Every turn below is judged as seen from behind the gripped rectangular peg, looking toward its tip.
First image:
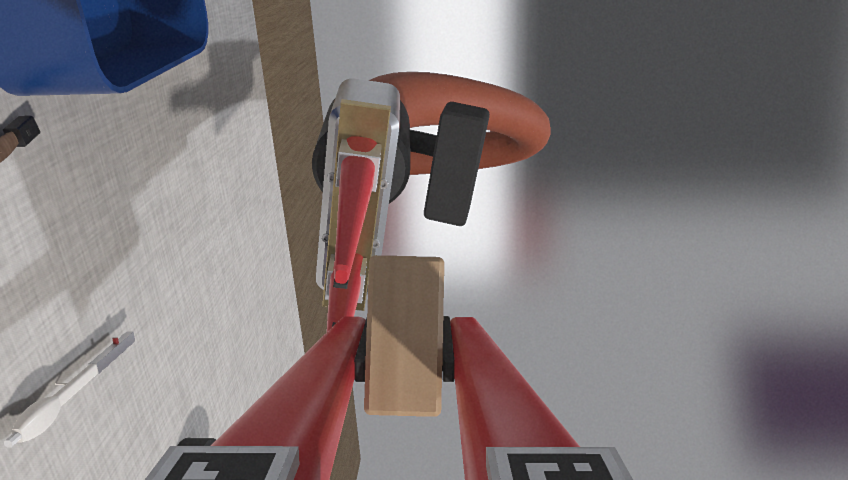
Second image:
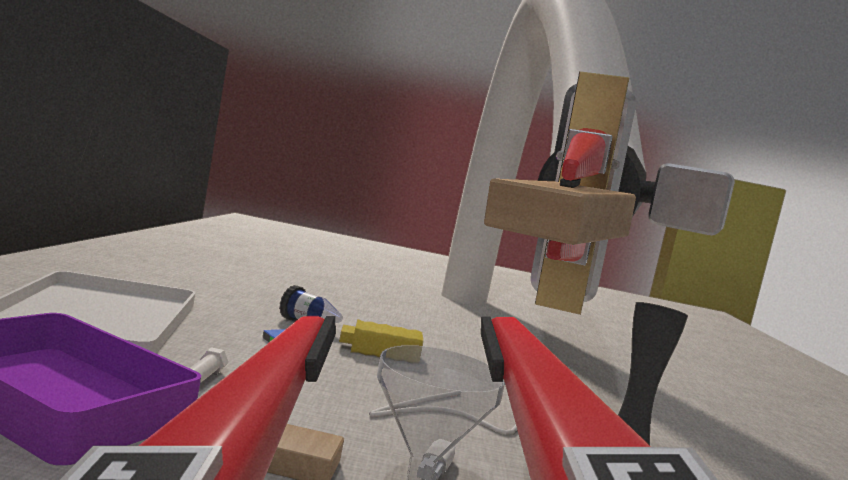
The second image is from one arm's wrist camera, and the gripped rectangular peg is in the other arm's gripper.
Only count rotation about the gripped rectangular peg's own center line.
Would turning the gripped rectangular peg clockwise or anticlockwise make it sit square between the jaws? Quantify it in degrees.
Anticlockwise, 1.4 degrees
